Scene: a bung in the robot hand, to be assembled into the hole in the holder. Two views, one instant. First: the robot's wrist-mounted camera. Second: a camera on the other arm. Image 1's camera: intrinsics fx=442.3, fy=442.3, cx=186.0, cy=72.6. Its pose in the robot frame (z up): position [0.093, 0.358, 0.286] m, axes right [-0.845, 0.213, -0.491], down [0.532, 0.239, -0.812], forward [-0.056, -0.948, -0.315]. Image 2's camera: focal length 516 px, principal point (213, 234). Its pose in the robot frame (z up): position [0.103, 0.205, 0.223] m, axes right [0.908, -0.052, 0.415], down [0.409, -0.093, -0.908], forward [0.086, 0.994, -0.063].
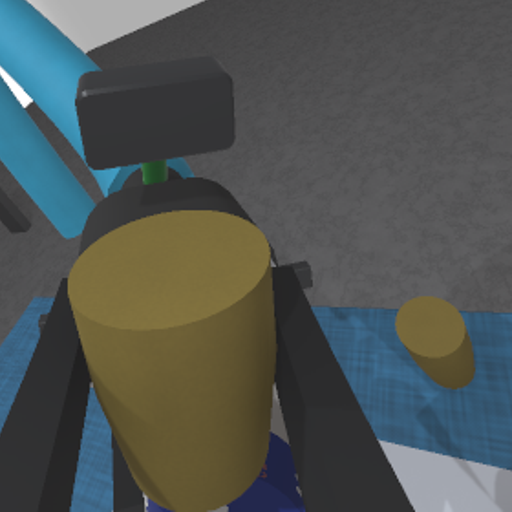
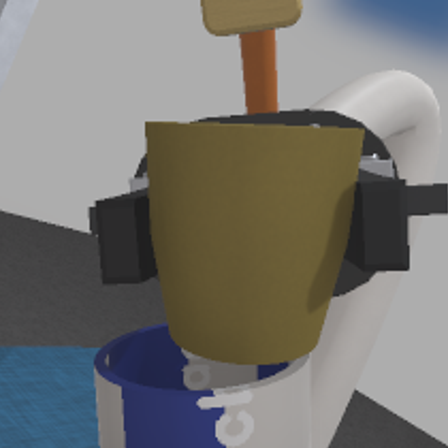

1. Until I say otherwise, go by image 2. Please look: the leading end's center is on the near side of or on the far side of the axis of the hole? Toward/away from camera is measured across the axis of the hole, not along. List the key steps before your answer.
Image 2: leading end at (243, 330), hole at (202, 349)
Image 1: leading end at (198, 433), hole at (235, 429)
Let g be the gap along the axis, d the offset away from image 2's camera, and s the offset to the right in image 2
s ≈ 7.5 mm
In image 2 it looks 3.0 mm out along the axis: 0.94 g + 0.34 d - 0.01 s = 3.0
In image 1 it looks -0.7 mm out along the axis: 0.62 g - 0.77 d - 0.17 s = -0.7
Solving: g = 2.7 mm, d = 1.5 mm
Answer: far side
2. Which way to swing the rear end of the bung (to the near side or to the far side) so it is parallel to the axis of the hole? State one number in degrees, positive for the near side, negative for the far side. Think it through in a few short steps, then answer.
If it were straight, the bung would be seen about 72° from end-on
It's seen about 67° from end-on
Its rear end leans 72 - 67 = 5° to the near side, so its leading end points to the far side
Answer: -5
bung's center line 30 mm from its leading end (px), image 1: (174, 289)
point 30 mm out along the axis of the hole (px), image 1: (229, 297)
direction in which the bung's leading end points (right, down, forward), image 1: [0.15, 0.98, 0.14]
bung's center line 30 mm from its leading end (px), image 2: (251, 163)
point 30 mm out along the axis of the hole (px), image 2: (194, 180)
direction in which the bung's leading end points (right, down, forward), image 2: [-0.03, 0.97, 0.22]
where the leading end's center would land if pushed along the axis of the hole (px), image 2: (243, 345)
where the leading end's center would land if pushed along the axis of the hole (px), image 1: (199, 444)
